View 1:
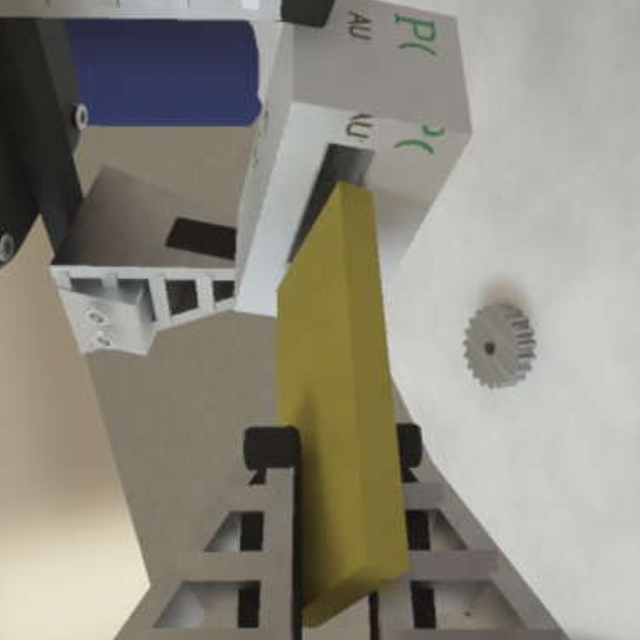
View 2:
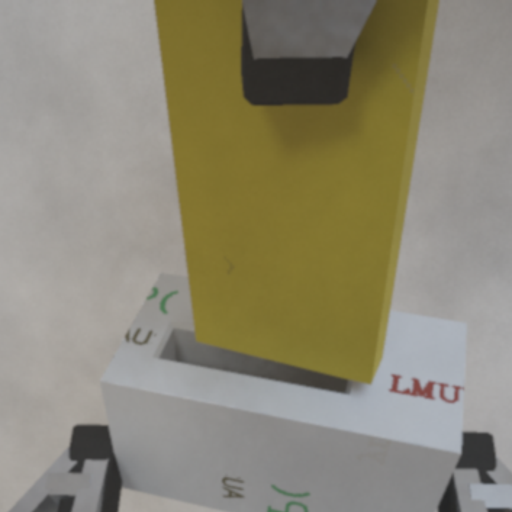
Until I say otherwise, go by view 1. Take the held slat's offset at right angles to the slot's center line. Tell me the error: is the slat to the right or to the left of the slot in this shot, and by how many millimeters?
To the left, 1.1 millimeters
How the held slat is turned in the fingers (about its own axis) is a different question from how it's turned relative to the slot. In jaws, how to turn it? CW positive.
-26°
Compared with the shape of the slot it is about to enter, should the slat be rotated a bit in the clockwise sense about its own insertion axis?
No
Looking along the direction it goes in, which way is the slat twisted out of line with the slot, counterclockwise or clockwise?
It's twisted 9° clockwise out of line.
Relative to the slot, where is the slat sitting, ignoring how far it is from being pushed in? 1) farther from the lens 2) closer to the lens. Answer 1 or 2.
1
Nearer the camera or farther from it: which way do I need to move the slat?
Nearer the camera.
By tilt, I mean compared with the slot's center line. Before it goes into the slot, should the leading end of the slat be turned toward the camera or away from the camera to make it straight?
toward
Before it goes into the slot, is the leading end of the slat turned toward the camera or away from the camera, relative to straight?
away
